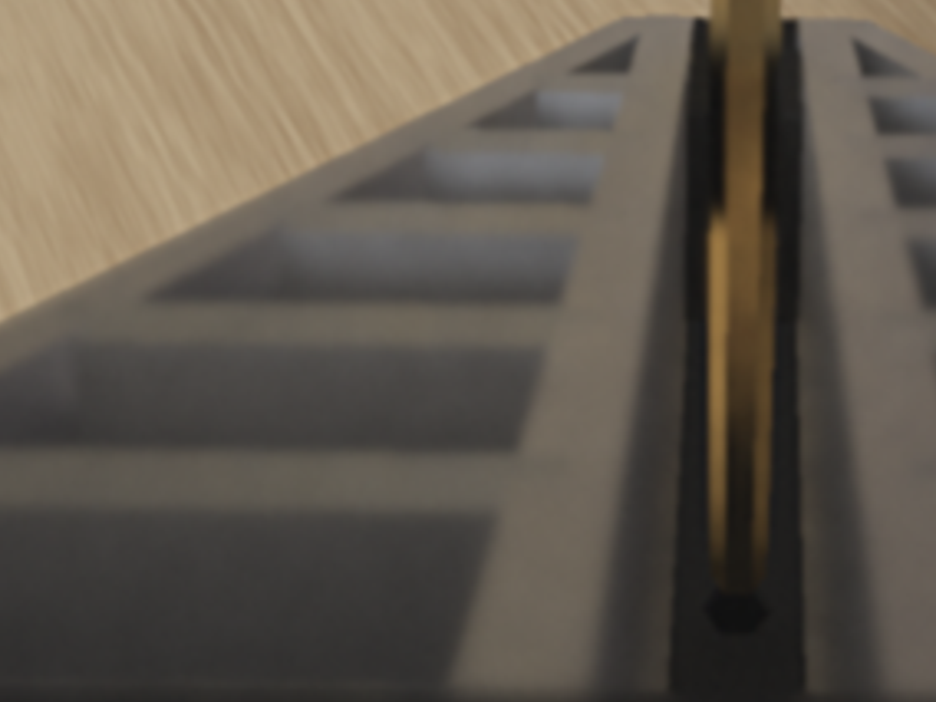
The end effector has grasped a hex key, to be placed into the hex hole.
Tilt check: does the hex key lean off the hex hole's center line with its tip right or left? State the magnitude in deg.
0°

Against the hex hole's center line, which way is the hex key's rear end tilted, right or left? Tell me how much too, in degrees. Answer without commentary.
0°

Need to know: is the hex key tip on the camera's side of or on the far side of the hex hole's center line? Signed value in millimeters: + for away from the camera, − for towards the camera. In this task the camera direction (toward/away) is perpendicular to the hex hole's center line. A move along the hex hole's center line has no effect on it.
0.0

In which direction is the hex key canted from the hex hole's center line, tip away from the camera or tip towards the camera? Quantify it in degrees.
0°

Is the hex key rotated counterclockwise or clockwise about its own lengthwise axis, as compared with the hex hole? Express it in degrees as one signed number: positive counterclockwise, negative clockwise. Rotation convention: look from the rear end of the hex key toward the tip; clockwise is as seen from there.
0
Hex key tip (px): [738, 576]
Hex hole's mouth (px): [737, 608]
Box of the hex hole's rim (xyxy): [709, 586, 765, 630]
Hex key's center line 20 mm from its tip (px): [741, 377]
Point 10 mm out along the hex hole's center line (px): [738, 516]
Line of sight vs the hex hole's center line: 36°
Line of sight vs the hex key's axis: 37°
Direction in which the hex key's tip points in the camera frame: [-0.02, 0.77, 0.63]
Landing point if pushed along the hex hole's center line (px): [738, 608]
